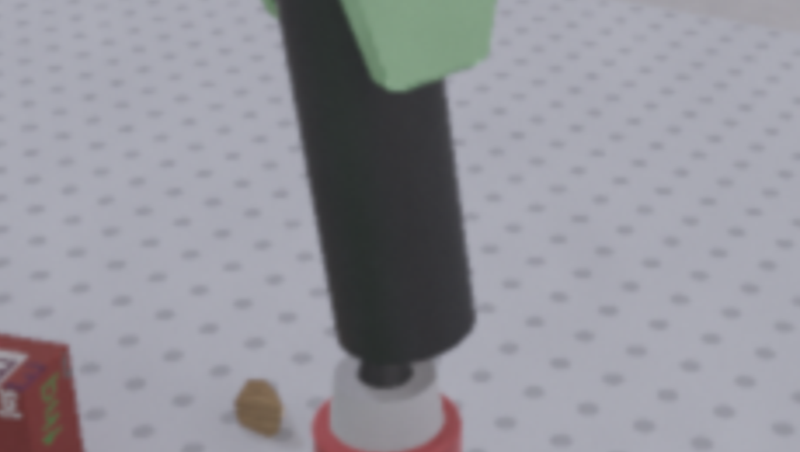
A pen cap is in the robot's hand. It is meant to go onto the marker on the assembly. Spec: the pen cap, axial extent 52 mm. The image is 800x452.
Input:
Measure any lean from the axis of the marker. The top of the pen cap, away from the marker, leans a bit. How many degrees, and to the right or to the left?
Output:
6° to the left

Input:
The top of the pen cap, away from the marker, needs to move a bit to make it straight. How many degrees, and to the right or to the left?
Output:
6° to the right

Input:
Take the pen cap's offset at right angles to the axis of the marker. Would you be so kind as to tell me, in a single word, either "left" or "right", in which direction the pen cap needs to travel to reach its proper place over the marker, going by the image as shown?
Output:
left

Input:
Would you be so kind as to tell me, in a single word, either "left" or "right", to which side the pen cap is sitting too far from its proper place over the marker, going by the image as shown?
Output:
right

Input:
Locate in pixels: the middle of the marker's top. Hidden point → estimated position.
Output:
(384, 341)

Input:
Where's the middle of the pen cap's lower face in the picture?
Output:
(406, 326)

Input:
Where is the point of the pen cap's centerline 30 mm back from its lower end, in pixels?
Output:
(373, 115)

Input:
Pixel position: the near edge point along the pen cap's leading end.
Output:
(408, 365)

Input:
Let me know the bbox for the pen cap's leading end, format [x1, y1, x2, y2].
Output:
[336, 290, 476, 366]

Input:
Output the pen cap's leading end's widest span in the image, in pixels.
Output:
141 px

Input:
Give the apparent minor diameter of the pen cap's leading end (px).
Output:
74 px

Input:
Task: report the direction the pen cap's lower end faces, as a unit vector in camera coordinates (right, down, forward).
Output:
[0.11, 0.88, 0.46]

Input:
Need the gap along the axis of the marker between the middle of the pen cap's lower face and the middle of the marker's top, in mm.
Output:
1.3 mm

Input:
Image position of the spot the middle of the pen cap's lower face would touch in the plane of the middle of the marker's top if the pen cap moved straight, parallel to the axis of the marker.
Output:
(406, 335)

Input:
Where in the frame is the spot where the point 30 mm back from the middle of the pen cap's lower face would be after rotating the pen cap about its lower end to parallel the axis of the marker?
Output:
(400, 113)

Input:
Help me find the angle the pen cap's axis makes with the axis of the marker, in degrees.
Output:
6°
